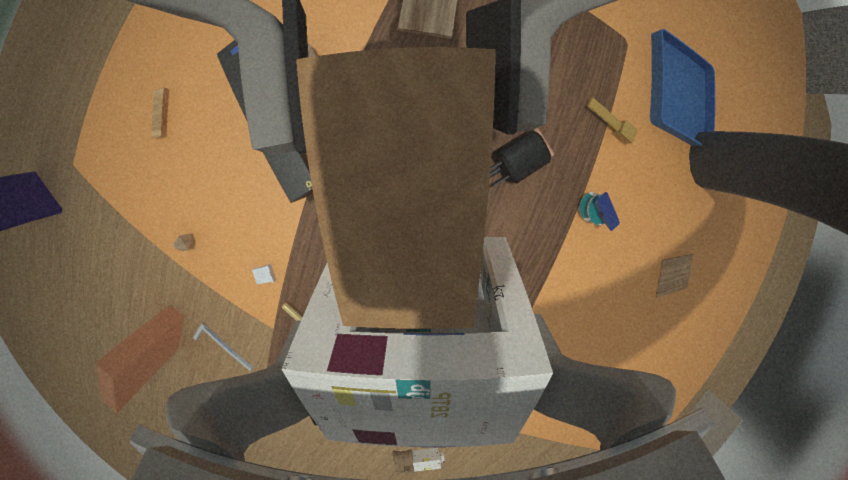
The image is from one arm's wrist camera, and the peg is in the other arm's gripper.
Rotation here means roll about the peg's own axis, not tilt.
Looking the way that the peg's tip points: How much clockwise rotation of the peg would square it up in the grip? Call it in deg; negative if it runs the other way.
-17

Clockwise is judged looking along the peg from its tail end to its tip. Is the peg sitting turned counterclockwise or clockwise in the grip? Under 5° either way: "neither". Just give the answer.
clockwise

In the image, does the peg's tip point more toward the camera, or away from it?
away
